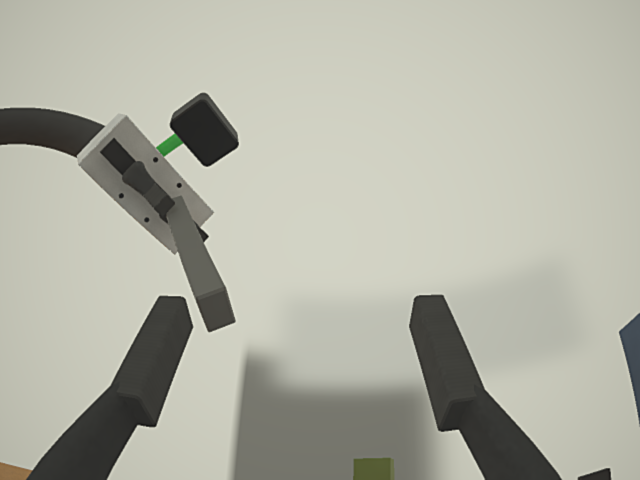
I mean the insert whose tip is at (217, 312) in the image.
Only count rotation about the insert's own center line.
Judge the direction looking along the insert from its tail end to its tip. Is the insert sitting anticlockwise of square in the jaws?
Yes
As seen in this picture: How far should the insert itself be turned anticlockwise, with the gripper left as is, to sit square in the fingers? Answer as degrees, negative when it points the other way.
27
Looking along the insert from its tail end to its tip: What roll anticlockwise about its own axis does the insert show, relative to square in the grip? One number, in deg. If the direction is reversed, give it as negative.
27
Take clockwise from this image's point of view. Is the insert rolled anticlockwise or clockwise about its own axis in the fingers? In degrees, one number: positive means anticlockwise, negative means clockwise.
-27
